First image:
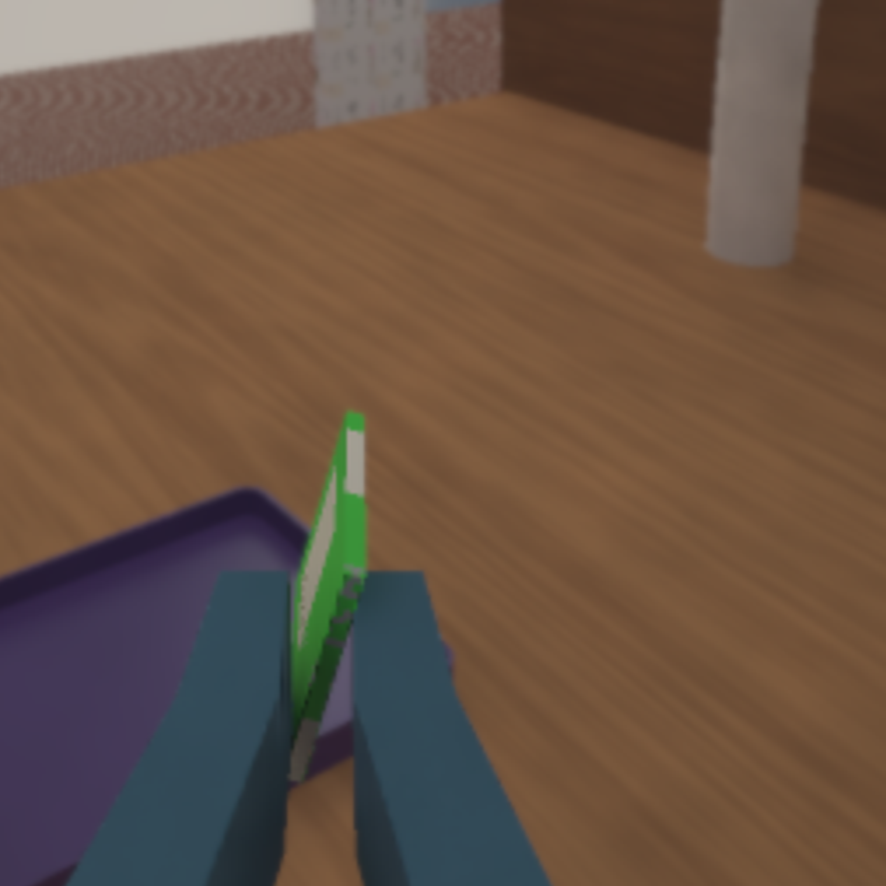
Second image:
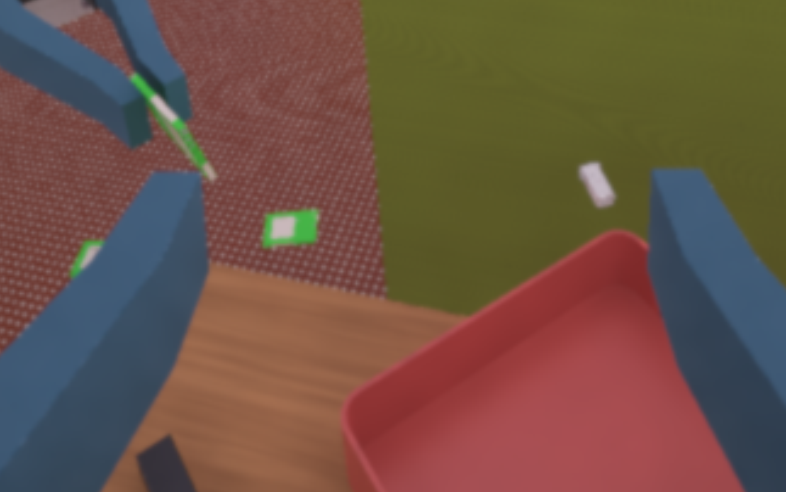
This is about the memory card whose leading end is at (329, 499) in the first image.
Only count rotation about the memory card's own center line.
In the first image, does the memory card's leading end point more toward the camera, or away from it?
Away
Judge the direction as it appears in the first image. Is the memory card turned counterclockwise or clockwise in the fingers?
Clockwise
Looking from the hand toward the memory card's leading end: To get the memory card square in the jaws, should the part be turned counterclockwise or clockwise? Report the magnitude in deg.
Counterclockwise, 16 degrees
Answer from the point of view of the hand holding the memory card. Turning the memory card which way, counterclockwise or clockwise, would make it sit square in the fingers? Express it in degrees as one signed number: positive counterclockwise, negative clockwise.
16
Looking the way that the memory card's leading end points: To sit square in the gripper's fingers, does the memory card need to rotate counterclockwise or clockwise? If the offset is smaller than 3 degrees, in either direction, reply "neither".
Counterclockwise
